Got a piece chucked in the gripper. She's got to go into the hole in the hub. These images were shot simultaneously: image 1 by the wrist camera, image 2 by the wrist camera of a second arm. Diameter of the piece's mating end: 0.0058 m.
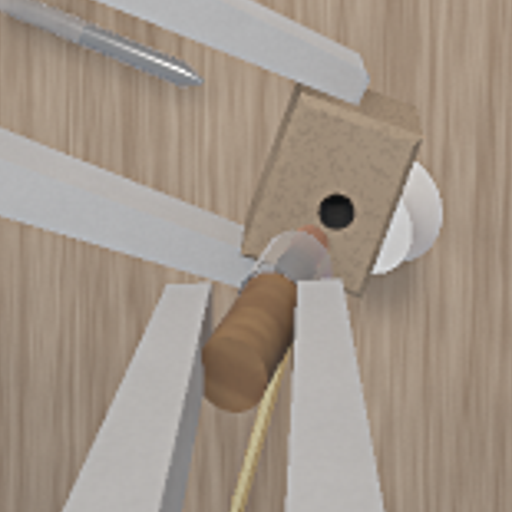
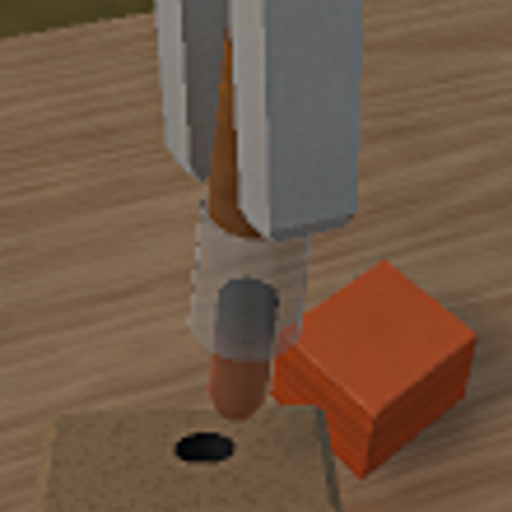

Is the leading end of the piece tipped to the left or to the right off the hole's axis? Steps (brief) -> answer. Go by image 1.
Leading end at (314, 237)
30 mm back along its center line: (257, 331)
If it were straight, that would be at (313, 338)
The difference has a component of 56.2 px to the left
At about 7.4 px/mm, that's 56.2 / 7.4 = 7.6 mm
Its tail end leans asin(7.6 / 30) = 15° that way, so its leading end points to the right
Answer: right

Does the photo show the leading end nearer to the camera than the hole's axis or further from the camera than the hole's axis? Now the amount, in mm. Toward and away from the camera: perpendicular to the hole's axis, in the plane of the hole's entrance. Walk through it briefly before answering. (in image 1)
Image 1: leading end at (314, 237), hole at (336, 212)
Image 2: leading end at (235, 408), hole at (204, 448)
Let g be the gap along the axis, d the offset away from image 1's camera, and s the offset to the right in image 1
s ≈ -3.6 mm
In image 1 it looks 3.7 mm out along the axis: 0.4 g + 0.92 d + 0.02 s = 3.7
In image 2 it looks 3.5 mm out along the axis: 0.88 g + 0.17 d + 0.43 s = 3.5
Solving: g = 5.4 mm, d = 1.8 mm
Answer: 1.8 mm further

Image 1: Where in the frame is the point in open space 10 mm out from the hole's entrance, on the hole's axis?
(337, 239)

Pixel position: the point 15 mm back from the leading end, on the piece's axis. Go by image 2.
(250, 279)

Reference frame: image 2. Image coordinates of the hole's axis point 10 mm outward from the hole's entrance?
(205, 351)

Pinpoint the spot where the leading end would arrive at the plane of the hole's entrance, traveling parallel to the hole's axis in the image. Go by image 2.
(234, 461)

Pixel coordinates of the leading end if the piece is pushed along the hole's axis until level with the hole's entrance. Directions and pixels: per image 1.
(314, 222)

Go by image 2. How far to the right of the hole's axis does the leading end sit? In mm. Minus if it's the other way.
3.0
